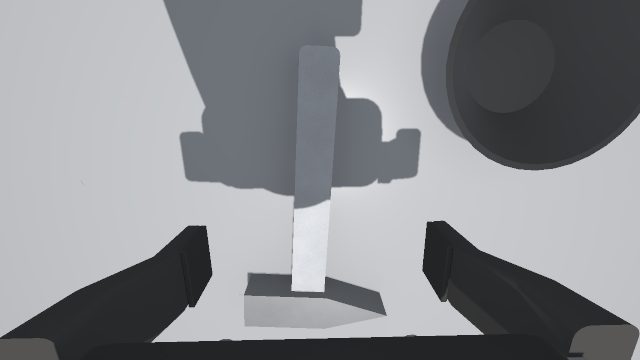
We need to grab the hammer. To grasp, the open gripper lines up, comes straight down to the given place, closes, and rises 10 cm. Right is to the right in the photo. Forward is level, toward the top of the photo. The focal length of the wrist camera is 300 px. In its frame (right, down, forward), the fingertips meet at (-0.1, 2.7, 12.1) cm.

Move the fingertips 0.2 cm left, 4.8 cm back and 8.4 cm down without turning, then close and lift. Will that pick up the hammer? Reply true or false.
true

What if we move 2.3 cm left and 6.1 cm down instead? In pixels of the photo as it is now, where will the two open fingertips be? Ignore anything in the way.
(205, 198) and (349, 195)

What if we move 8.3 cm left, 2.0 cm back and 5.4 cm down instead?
(101, 235) and (248, 233)

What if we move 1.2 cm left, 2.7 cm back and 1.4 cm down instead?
(199, 287) and (381, 283)
